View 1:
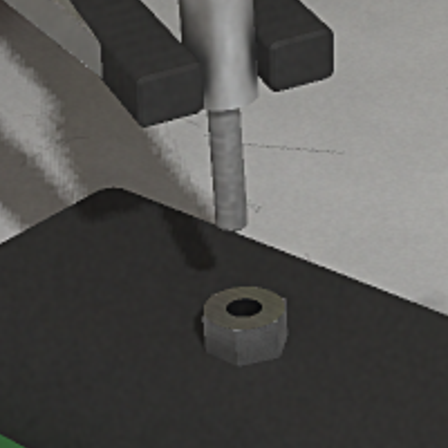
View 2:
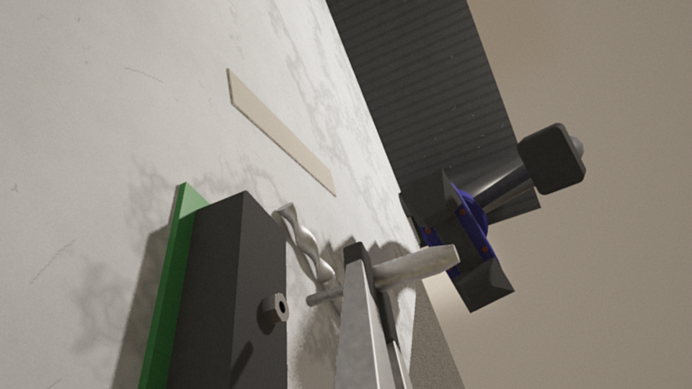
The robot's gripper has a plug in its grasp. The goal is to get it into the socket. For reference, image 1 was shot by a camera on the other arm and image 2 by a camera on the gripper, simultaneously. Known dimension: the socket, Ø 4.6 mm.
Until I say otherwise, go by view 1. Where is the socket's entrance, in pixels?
(244, 308)

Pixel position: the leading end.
(232, 226)

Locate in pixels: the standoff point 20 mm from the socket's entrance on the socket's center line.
(233, 166)

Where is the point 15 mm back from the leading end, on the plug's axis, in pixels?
(224, 117)

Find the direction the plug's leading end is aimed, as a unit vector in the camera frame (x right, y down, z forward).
[0.10, 0.93, 0.34]

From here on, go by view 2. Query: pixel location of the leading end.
(307, 301)

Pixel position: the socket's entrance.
(282, 307)

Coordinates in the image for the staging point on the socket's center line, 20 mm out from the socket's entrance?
(333, 290)

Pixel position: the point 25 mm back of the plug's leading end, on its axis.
(374, 280)

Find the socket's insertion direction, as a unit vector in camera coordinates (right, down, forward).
[-0.91, 0.34, 0.24]

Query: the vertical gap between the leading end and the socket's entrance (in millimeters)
10.6

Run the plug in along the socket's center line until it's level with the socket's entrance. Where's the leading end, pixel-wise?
(280, 310)

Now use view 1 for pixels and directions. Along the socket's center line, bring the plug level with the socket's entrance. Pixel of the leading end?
(238, 300)

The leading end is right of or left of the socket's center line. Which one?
Left

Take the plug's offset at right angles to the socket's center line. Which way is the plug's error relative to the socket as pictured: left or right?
Left

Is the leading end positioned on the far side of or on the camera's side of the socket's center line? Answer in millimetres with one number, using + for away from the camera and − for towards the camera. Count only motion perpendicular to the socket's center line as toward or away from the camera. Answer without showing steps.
2.0

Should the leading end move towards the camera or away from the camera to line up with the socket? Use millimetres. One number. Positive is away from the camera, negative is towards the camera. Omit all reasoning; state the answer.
-2.0

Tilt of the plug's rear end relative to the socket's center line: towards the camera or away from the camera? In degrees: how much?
1° away
